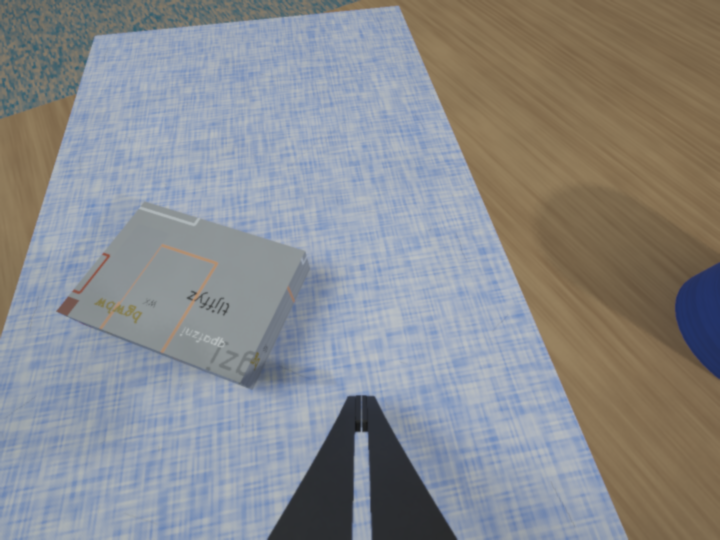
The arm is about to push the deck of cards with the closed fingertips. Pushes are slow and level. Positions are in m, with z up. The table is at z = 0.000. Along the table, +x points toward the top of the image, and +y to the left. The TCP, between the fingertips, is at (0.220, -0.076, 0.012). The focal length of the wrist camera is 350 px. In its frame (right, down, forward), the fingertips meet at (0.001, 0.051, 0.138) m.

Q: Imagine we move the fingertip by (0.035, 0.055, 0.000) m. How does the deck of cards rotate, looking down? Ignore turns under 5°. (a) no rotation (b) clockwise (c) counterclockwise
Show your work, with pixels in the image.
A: The push goes from (361, 399) to (235, 315).
In the image, it goes mostly left.
The center of mass is at (194, 288). Projected to the push's height, it's at (191, 285).
The push's line passes through the center of mass.
Pushing left, through the center of mass, slides it with almost no turn.
Answer: a

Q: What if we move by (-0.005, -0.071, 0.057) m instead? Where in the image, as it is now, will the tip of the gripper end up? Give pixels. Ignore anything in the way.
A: (656, 388)

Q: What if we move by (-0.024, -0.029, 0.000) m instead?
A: (442, 470)
